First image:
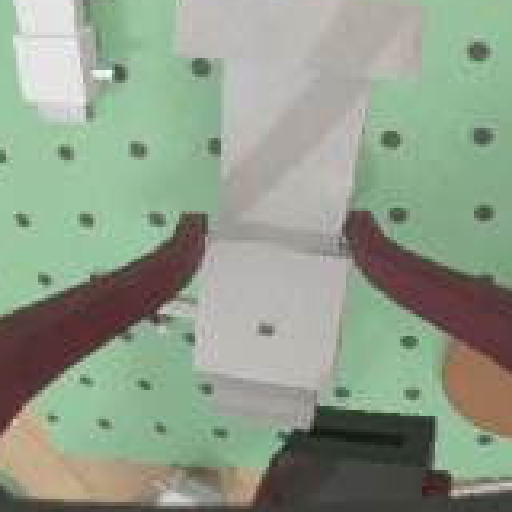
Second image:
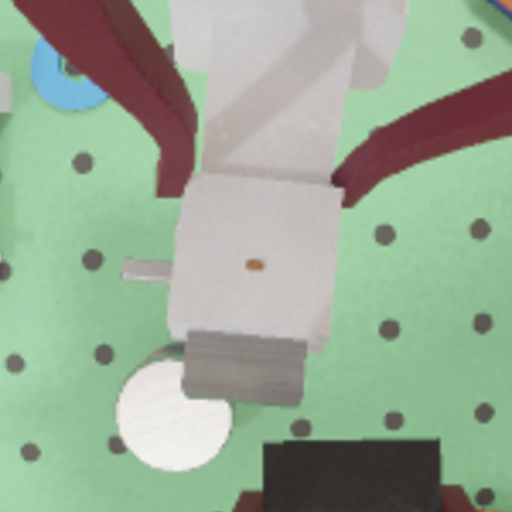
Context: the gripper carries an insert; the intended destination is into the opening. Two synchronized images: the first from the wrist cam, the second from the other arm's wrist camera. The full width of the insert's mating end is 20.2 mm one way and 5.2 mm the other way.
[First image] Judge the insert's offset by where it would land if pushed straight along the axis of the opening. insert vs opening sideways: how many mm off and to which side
19.4 mm, left
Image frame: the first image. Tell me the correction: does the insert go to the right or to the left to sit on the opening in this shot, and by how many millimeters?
To the right, 19.4 millimeters
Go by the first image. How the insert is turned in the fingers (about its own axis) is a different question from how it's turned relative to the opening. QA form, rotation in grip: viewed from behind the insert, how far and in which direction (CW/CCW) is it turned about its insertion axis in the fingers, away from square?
10° CW
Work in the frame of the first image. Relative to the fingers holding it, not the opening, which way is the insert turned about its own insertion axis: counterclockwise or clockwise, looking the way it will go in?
Clockwise
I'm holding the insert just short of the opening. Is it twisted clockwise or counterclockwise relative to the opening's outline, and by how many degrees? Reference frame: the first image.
Counterclockwise, 7 degrees.
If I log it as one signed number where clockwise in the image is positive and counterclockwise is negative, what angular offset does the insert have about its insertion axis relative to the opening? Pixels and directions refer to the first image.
-7°
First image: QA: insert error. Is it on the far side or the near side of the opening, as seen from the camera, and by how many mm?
Near side, 6.1 mm
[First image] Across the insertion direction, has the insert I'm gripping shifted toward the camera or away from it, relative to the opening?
It has shifted toward the camera.
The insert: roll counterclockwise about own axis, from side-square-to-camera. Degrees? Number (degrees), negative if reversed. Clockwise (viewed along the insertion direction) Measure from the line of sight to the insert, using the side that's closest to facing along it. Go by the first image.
-8
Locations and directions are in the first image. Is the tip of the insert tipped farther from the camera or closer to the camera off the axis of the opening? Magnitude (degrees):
1 degree farther
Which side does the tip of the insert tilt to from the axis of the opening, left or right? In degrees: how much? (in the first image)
6 degrees left
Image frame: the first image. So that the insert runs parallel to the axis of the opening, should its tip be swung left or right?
right
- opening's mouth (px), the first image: (356, 436)
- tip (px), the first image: (262, 417)
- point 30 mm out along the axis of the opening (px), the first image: (361, 301)
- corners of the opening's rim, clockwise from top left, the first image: (312, 426), (406, 435), (403, 446), (306, 436)
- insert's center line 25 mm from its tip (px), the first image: (275, 300)
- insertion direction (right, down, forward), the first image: [-0.02, 0.99, 0.10]
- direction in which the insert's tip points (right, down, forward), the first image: [-0.12, 0.99, 0.11]
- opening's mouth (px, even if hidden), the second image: (345, 445)
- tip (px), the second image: (241, 401)
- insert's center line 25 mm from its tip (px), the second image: (256, 258)
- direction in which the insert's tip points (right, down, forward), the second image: [-0.07, 0.99, -0.12]
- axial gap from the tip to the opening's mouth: 6.8 mm
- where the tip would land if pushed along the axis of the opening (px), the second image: (241, 442)
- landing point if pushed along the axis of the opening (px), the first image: (262, 447)
